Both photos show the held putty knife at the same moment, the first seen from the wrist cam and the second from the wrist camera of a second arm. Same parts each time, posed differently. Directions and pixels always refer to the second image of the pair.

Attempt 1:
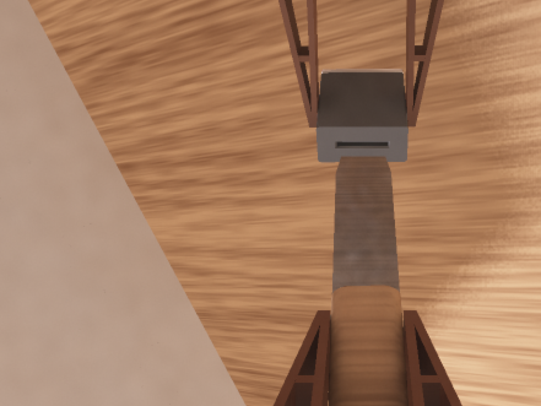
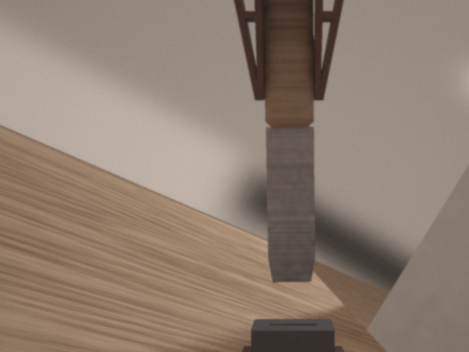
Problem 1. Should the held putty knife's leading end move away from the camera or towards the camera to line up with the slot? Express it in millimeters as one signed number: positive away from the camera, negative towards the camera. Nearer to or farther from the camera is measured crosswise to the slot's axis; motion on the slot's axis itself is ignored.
9.8
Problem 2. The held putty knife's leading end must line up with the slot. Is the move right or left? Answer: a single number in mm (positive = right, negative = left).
0.4
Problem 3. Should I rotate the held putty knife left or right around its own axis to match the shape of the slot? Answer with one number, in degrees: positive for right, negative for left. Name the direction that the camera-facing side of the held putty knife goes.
0
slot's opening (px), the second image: (292, 324)
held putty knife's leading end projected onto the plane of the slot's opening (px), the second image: (291, 332)

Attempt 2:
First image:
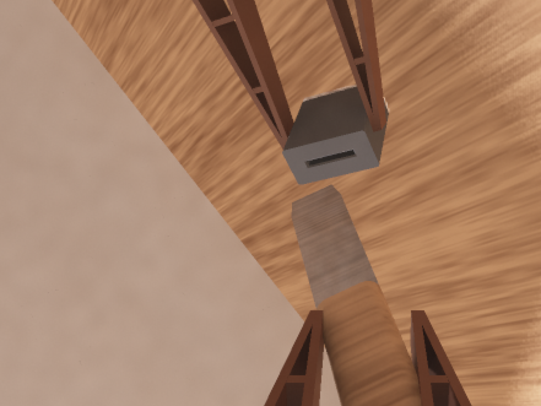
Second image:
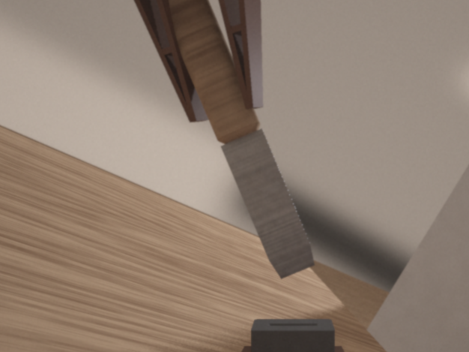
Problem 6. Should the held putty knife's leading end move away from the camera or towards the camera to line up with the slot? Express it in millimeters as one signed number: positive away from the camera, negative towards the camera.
1.3
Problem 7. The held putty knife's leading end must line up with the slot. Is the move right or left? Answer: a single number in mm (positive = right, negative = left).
-1.9
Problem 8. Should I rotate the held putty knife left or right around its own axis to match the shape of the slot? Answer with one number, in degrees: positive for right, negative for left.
1
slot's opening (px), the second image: (292, 324)
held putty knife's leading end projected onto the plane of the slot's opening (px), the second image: (297, 325)

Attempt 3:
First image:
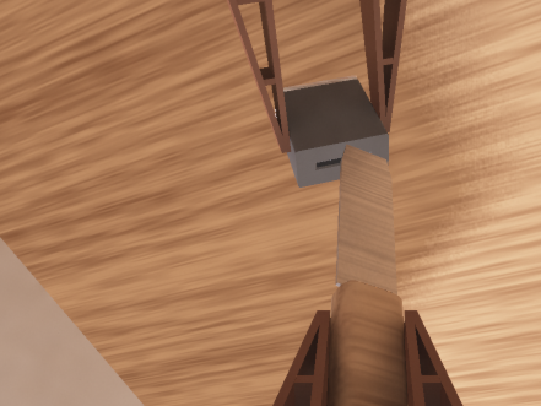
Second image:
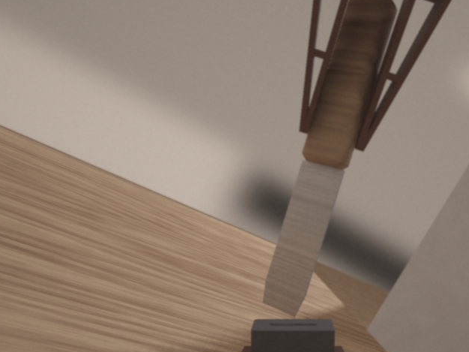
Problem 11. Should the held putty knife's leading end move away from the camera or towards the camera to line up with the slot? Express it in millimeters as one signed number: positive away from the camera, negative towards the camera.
8.3
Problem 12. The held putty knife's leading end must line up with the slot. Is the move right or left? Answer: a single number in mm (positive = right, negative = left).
5.3
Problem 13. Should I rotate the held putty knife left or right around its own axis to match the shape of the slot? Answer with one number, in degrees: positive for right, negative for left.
27
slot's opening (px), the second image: (292, 324)
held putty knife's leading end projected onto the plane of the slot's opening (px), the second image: (278, 331)

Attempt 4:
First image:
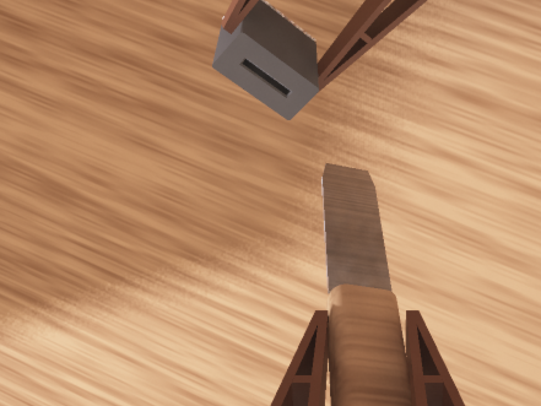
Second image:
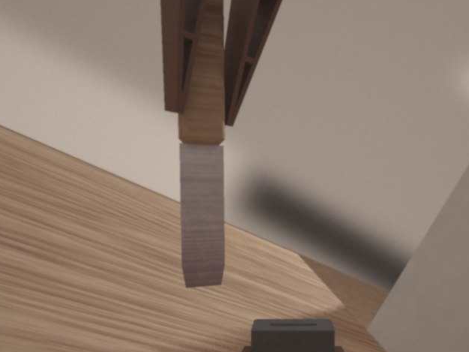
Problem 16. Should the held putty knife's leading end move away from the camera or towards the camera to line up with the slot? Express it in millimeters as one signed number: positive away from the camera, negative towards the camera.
-5.9
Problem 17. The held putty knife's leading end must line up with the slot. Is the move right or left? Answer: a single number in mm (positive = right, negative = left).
33.5
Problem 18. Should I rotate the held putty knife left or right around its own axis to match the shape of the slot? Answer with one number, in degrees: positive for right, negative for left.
-27
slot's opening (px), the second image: (292, 324)
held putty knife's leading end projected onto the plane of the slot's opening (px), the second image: (204, 322)

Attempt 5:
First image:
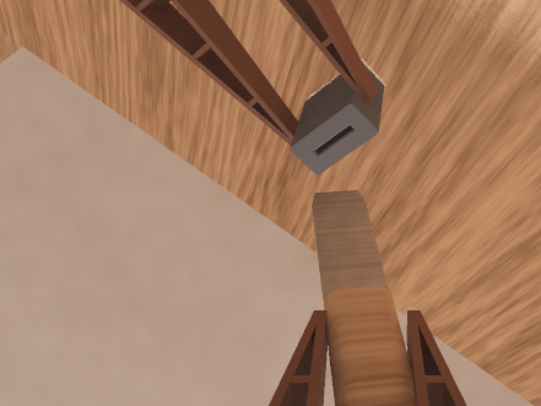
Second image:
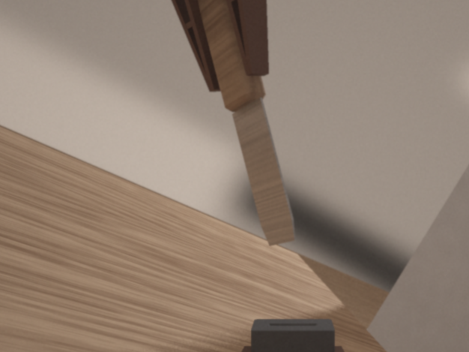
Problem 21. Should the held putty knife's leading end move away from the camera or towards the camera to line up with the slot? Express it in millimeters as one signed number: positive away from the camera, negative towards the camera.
-2.6
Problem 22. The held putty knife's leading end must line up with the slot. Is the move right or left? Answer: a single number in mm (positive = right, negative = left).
4.0
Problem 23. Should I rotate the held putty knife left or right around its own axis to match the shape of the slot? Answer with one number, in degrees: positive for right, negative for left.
41
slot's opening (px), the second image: (292, 324)
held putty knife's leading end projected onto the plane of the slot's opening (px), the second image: (282, 322)

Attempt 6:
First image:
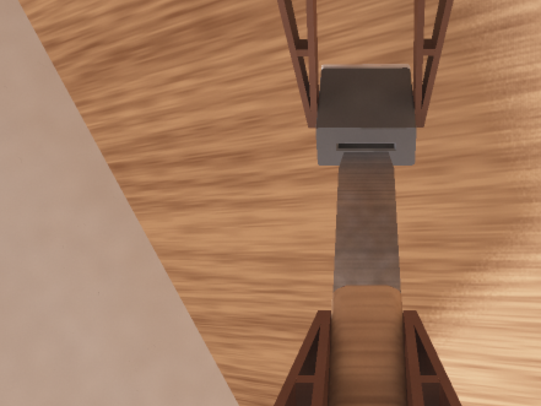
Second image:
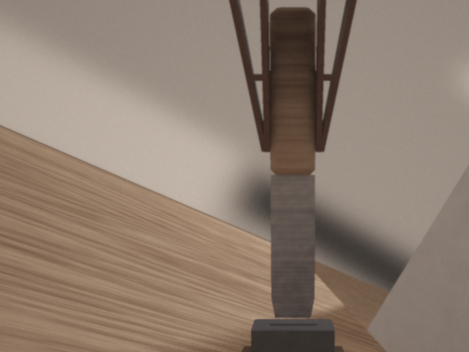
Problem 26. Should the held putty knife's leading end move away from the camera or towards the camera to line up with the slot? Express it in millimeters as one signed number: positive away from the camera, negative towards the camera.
0.0
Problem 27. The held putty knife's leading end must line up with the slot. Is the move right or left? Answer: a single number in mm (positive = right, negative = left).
0.0
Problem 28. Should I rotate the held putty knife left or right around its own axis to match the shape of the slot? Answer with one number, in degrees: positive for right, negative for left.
0
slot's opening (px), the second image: (292, 324)
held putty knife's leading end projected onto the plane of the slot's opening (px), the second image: (292, 324)
